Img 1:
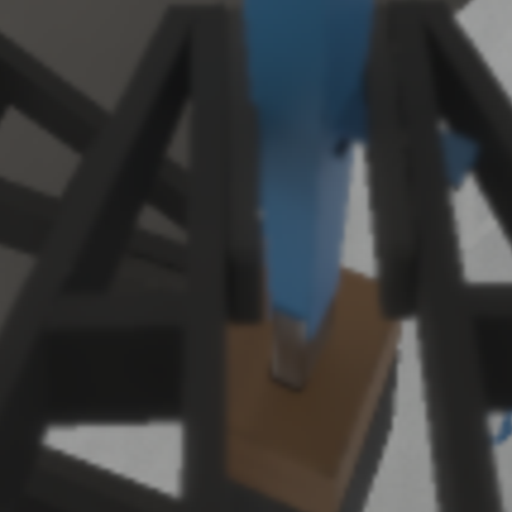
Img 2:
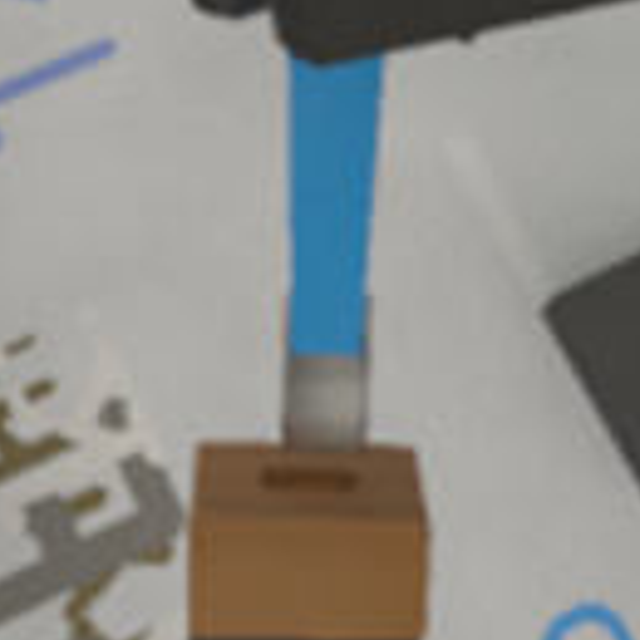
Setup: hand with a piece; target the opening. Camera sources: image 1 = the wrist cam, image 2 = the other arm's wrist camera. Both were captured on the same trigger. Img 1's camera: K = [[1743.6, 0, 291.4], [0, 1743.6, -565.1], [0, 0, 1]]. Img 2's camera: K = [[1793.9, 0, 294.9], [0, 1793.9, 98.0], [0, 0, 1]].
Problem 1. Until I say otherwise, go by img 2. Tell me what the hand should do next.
Roll the piece 5 degrees anticlockwise, as seen from its rear end. Shift the piece 0.9 mm to the left and 0.8 mm nearer to the camera. Then slide it straight in.
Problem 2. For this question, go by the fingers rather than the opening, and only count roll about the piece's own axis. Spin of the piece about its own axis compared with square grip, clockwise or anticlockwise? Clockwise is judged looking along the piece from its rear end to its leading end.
Clockwise
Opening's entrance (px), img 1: [298, 347]
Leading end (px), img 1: [303, 349]
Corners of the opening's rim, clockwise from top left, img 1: [295, 302], [332, 318], [302, 394], [263, 378]
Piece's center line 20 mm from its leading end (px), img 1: [307, 196]
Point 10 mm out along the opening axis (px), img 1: [300, 276]
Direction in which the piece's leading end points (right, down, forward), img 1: [-0.01, 0.80, 0.59]
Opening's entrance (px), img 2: [308, 479]
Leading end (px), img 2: [323, 443]
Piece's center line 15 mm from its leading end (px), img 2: [332, 208]
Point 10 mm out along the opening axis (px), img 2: [313, 324]
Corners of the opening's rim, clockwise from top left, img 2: [260, 467], [354, 469], [357, 491], [260, 489]
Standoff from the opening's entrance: 2.0 mm
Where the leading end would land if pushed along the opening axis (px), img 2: [322, 474]
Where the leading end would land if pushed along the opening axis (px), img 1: [303, 363]
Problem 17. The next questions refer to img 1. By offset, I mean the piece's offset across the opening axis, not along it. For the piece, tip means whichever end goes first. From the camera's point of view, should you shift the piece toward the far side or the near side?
The far side
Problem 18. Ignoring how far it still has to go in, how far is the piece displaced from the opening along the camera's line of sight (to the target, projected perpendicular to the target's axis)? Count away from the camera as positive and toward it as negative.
-1.1 mm
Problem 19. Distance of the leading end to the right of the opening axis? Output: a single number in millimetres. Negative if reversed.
0.4
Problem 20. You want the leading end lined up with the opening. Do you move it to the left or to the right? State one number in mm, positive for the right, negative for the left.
-0.4
